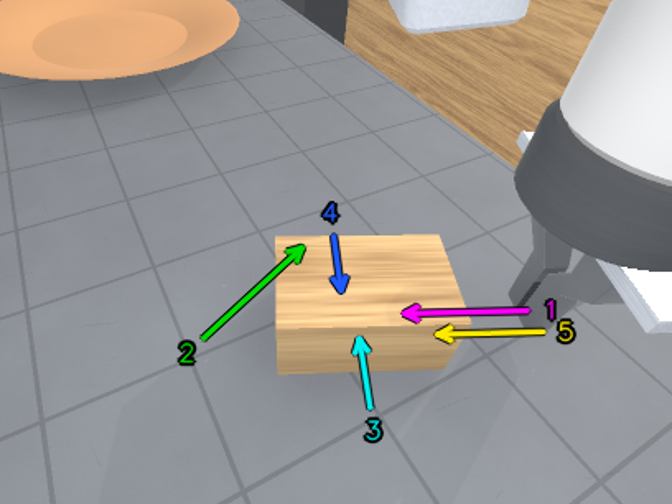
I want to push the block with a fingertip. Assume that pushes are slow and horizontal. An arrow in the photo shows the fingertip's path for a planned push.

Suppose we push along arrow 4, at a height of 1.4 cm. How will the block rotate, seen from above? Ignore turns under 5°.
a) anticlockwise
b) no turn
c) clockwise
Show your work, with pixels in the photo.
The push goes from (333, 236) to (341, 290).
In the photo, it goes mostly down.
The center of mass is at (360, 303). Projected to the push's height, it's at (358, 307).
The push's line passes left of the center of mass.
Pushing down, left of the center of mass, turns it counterclockwise.
Answer: a
